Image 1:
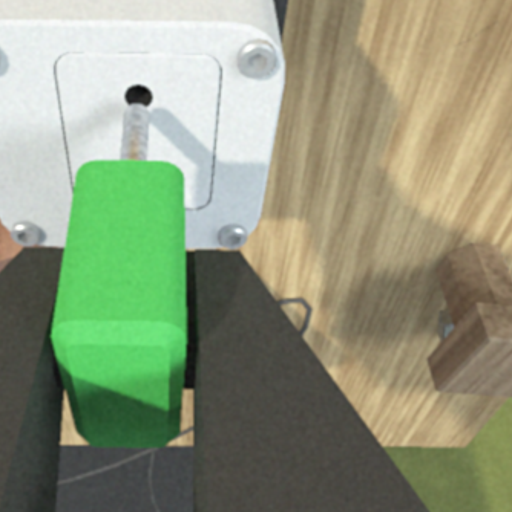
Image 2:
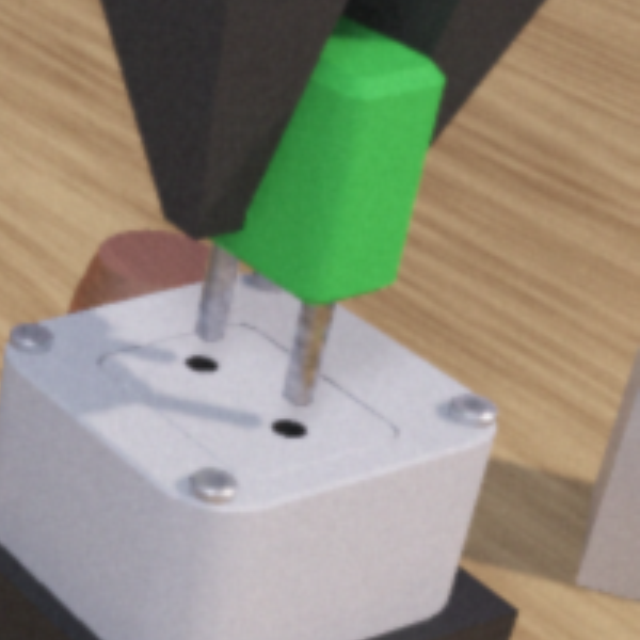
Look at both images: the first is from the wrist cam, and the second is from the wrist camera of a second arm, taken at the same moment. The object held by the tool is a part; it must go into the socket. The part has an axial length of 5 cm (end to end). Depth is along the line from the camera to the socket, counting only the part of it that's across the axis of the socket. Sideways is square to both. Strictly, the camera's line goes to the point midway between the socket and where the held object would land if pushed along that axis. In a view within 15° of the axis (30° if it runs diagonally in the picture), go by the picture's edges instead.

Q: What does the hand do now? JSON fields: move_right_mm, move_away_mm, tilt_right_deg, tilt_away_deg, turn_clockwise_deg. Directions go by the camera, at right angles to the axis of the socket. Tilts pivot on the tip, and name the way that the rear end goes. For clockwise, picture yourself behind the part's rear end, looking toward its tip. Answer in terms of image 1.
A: {"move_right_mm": 0.1, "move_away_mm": 0.1, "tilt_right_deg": 0, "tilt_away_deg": 0, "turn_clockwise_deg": 0}
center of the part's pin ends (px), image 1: x=138, y=157
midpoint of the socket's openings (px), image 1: x=140, y=141
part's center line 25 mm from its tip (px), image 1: x=132, y=259
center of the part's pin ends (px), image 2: x=251, y=367
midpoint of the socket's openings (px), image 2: x=244, y=395
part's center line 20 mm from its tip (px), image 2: x=277, y=241
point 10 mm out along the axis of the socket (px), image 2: x=257, y=335
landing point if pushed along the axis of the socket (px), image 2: x=245, y=396
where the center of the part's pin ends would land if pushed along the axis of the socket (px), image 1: x=139, y=140
